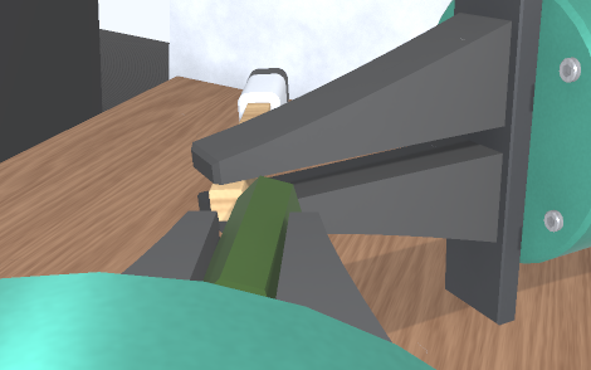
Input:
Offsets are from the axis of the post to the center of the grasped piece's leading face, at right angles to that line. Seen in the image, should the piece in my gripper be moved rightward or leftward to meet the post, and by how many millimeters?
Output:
Leftward, 8 mm
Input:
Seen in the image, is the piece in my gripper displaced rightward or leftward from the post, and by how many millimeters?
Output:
Rightward, 8 mm
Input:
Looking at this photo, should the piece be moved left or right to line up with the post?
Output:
It should be moved left.
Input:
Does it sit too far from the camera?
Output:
No.
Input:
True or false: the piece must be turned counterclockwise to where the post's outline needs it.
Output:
True
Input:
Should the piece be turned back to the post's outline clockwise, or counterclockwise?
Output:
counterclockwise
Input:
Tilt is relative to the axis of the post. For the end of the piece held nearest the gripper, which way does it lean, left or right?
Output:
left
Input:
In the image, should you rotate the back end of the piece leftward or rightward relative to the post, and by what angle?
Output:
Rightward, 2.1°
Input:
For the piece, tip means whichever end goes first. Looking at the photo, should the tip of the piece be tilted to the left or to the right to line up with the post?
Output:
To the left.
